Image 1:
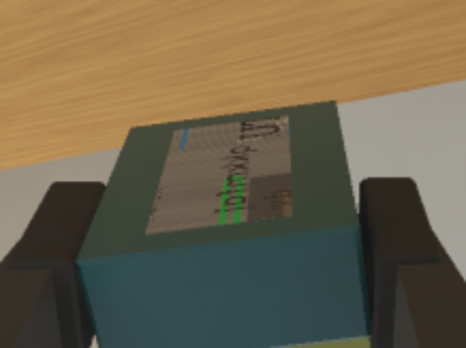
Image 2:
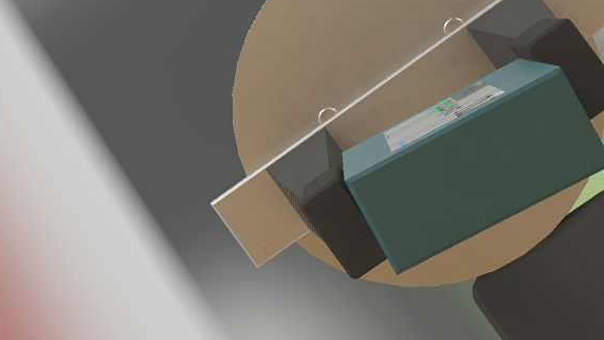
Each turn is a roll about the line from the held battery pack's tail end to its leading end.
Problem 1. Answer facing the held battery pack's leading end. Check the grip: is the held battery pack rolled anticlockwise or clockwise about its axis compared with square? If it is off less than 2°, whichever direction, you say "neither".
Clockwise
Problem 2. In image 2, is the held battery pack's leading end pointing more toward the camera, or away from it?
Toward
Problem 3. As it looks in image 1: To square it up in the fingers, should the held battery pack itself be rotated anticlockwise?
No
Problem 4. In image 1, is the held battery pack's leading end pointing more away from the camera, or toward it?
Away
